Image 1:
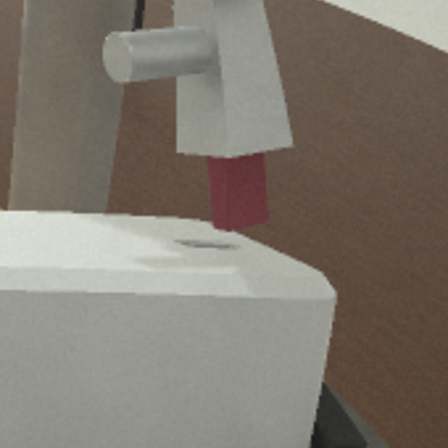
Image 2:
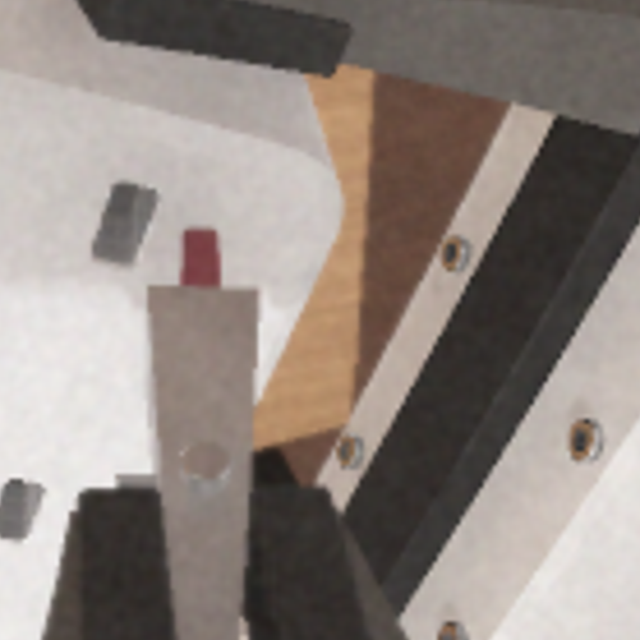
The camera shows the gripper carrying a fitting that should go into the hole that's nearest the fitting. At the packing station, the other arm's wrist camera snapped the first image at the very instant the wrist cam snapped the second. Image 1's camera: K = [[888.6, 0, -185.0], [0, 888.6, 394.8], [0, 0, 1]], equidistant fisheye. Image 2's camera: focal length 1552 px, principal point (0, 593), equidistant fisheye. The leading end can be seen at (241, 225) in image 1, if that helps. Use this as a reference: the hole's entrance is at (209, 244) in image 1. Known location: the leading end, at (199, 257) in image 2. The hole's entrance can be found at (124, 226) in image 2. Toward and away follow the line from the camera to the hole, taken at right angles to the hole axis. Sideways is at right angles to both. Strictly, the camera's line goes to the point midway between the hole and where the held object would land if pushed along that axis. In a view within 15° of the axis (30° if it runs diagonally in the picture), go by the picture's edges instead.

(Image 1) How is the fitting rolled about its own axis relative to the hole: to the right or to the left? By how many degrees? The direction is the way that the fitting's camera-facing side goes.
17.7° right

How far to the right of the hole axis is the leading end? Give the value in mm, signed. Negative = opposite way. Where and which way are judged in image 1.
3

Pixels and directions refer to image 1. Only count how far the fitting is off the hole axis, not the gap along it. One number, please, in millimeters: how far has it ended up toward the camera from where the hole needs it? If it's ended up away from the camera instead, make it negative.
+5 mm

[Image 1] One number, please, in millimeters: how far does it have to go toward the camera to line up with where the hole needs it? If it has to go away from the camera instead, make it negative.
-5 mm

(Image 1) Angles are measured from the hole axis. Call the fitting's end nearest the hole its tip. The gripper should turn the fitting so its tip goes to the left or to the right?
So the tip goes to the left.

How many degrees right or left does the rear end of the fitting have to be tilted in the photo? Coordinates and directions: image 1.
9.7° right.
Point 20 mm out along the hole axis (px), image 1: (222, 76)
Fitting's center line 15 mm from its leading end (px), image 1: (229, 92)
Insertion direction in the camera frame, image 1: [0.00, 0.94, 0.35]
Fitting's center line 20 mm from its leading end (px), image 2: (202, 444)
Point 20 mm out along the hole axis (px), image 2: (136, 370)
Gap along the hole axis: 3 mm
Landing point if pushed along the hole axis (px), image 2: (195, 235)
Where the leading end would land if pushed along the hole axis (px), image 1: (237, 255)
